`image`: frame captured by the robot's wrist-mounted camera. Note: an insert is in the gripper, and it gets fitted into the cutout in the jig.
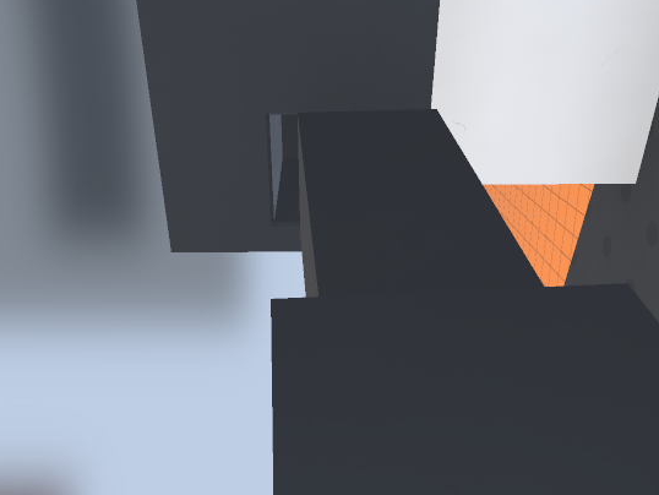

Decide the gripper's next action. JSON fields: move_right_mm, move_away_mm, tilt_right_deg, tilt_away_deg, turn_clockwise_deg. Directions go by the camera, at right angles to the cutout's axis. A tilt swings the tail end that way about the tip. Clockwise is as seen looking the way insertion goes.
{"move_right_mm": -10.3, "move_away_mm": 11.9, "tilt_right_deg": -4, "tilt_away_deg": -2, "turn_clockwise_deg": 0}
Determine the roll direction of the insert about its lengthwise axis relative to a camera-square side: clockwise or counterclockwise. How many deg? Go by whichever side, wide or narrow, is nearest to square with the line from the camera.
clockwise, 16 deg
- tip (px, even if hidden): (364, 172)
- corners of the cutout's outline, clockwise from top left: (269, 115), (390, 115), (384, 222), (274, 223)
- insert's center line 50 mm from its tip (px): (394, 275)
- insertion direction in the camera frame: [-0.01, -0.53, 0.85]
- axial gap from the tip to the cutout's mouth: 30.2 mm
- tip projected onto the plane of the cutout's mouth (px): (359, 133)
